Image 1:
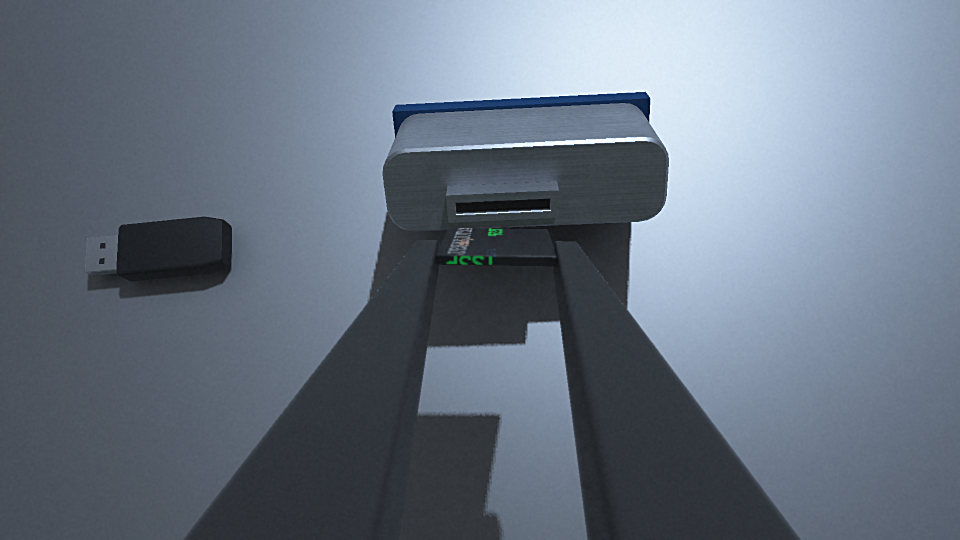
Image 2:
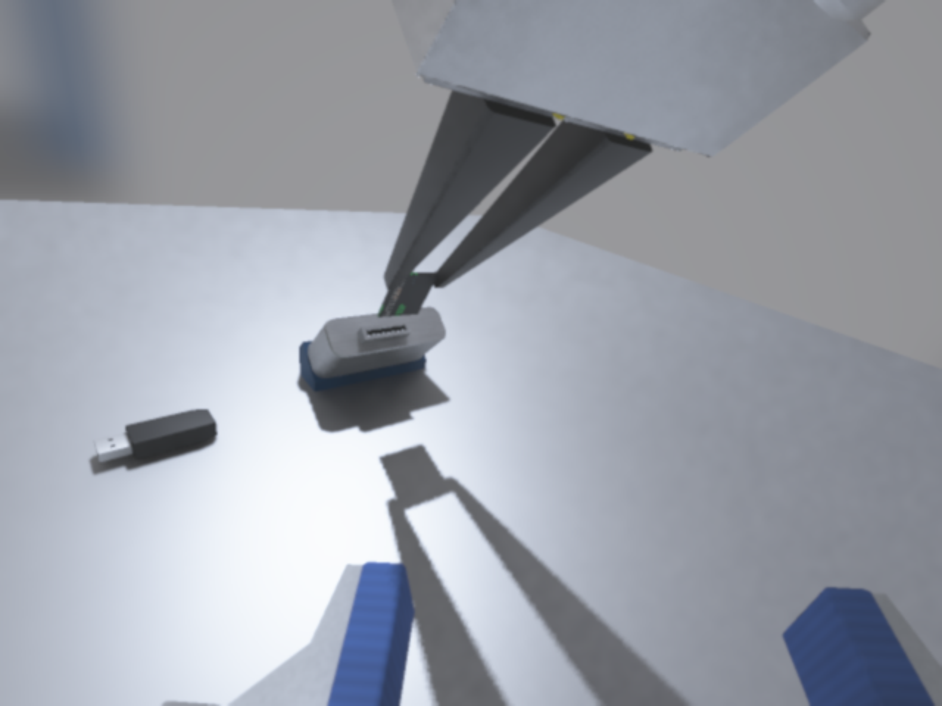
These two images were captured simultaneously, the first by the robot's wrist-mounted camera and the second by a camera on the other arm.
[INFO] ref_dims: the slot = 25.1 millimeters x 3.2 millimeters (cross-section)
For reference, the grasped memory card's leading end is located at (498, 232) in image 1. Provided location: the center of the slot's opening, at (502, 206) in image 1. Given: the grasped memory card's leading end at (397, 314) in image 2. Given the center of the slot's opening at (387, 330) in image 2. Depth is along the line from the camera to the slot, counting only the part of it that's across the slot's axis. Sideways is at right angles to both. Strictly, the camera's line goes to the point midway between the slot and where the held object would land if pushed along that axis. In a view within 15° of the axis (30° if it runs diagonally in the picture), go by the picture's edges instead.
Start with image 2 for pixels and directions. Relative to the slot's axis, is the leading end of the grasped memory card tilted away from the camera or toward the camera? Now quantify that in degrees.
Toward, 8°
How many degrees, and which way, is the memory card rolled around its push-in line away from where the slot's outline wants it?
3° clockwise.
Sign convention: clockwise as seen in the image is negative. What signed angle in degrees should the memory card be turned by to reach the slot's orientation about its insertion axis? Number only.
3
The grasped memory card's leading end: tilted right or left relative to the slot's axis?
Right
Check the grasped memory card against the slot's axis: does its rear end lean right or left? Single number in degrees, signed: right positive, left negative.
-13
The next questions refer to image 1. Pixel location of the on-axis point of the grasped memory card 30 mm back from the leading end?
(495, 258)
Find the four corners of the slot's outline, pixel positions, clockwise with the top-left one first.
(455, 203), (550, 199), (550, 210), (456, 214)
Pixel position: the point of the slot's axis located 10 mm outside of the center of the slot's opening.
(503, 222)
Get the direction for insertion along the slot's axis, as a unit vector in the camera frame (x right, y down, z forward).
[0.02, -0.47, 0.88]
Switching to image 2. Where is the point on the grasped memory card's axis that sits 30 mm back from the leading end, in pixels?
(416, 276)
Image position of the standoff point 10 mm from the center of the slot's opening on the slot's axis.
(394, 322)
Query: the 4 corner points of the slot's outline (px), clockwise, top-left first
(366, 330), (405, 324), (406, 329), (367, 335)
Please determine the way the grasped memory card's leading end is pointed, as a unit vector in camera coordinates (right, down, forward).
[-0.42, 0.60, 0.68]
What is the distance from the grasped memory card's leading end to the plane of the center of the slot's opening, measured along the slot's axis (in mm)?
18.5 mm
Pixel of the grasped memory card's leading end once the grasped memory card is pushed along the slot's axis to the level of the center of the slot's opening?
(384, 328)
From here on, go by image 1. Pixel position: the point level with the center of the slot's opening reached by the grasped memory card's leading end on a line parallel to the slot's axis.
(498, 203)
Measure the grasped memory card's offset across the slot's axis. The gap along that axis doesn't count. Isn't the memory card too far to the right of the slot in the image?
No
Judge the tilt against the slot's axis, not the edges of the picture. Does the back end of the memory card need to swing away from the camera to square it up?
Yes
